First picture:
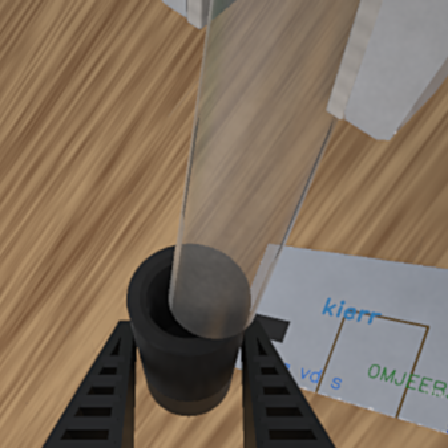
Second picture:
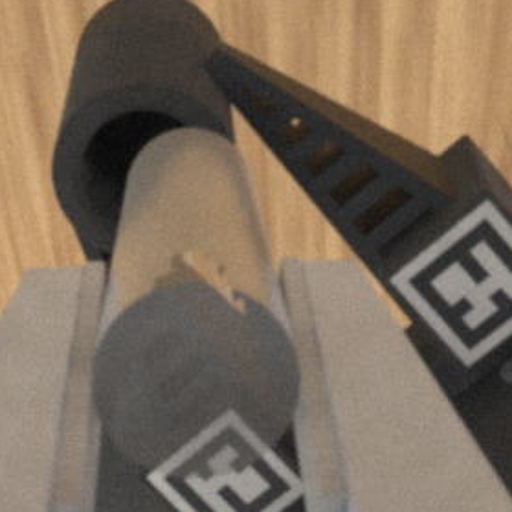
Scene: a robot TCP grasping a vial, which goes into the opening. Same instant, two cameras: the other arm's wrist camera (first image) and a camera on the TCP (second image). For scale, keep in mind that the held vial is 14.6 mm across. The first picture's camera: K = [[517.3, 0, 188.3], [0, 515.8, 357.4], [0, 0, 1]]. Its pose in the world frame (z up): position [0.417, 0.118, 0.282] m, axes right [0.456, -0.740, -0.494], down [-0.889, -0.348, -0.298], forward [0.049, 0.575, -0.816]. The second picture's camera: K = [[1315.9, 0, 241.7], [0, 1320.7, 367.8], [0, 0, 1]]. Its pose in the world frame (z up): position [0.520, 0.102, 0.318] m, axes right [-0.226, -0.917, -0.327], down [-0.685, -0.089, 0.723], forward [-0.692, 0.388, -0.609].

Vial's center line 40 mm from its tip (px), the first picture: (274, 79)
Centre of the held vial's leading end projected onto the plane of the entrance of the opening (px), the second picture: (190, 175)
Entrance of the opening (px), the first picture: (188, 296)
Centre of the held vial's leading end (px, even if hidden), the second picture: (190, 189)
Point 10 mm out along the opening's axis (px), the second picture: (143, 208)
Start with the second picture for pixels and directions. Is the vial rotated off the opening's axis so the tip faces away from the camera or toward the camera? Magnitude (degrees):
Away, 10°
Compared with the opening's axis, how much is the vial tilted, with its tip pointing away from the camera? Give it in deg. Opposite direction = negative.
10
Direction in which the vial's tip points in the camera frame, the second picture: [-0.04, -0.34, 0.94]
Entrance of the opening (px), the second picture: (145, 175)
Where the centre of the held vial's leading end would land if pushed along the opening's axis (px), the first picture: (211, 314)
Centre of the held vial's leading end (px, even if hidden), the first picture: (212, 303)
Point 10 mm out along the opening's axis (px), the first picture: (188, 267)
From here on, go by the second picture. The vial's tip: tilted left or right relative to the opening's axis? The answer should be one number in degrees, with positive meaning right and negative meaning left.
0
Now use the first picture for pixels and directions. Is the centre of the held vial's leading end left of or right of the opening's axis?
Right
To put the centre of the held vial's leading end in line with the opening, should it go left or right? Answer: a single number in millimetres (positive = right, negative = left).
-4.0
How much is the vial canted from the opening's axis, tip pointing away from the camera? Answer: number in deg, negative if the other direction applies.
-8
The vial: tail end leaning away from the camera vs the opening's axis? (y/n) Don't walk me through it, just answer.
Yes
